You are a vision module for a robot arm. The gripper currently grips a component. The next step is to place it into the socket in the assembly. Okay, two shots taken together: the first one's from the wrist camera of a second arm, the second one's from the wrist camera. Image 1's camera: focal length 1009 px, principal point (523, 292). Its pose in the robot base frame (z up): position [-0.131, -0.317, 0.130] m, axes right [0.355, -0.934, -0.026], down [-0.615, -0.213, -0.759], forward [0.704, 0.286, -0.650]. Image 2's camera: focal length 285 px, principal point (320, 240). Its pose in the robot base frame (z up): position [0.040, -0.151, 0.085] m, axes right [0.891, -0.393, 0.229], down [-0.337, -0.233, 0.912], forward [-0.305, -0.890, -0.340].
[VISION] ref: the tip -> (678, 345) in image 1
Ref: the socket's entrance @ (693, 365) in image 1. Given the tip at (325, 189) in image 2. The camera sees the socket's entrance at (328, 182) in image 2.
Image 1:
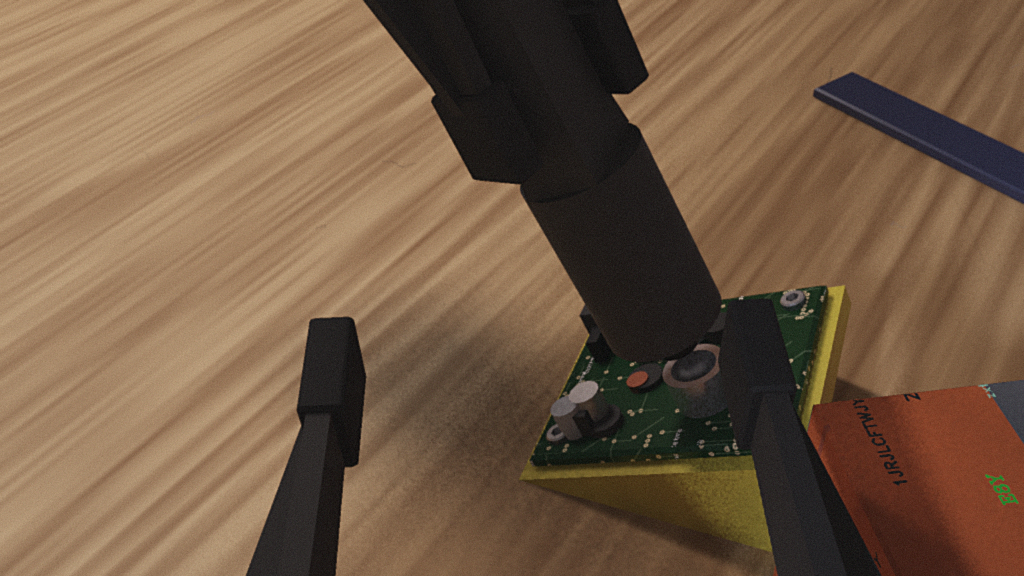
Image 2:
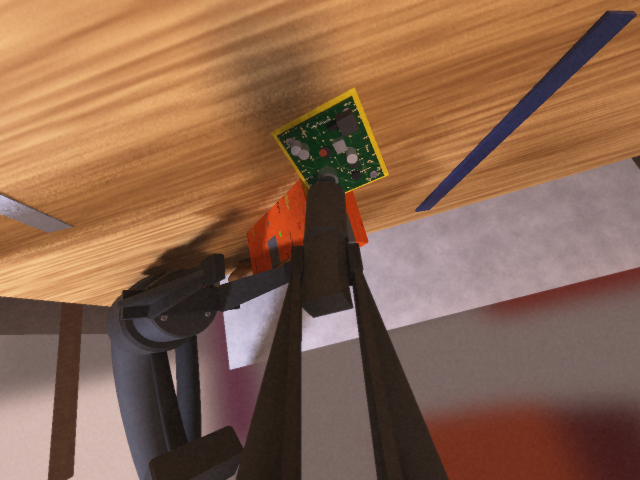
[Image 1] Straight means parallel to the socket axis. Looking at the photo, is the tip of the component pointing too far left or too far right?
It's pointing too far right.

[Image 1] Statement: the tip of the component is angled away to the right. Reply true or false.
true

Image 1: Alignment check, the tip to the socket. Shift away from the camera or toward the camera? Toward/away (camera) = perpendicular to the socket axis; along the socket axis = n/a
away

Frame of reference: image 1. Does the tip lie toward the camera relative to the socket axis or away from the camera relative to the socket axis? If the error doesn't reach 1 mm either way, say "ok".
toward

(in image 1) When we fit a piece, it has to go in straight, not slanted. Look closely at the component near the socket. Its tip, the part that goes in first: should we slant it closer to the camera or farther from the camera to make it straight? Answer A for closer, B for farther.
A

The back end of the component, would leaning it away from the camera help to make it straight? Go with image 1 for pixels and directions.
Yes
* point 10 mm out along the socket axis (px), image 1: (674, 324)
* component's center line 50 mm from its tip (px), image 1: (556, 117)
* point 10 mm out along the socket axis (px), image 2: (329, 192)
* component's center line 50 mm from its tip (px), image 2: (326, 255)
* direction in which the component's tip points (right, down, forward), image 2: [0.01, -0.73, 0.69]
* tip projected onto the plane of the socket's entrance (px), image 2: (325, 183)
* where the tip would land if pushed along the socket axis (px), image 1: (690, 372)
